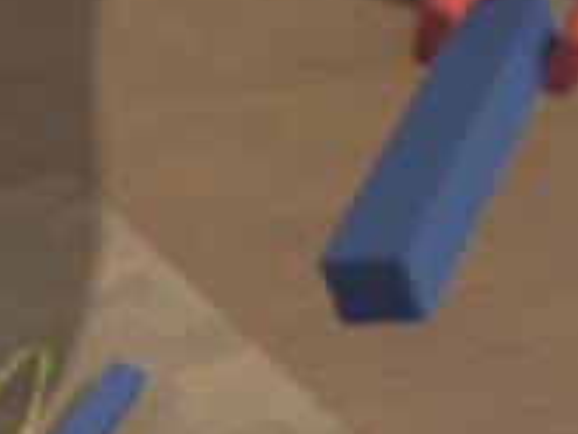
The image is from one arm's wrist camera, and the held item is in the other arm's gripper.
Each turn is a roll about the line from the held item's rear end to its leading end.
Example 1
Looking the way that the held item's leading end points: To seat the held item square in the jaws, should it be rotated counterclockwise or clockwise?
counterclockwise
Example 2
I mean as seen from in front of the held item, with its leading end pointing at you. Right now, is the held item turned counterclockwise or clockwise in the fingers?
counterclockwise
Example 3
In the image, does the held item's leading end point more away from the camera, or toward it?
toward
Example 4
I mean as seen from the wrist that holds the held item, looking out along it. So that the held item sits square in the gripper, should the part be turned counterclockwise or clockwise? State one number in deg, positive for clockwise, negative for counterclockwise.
-29
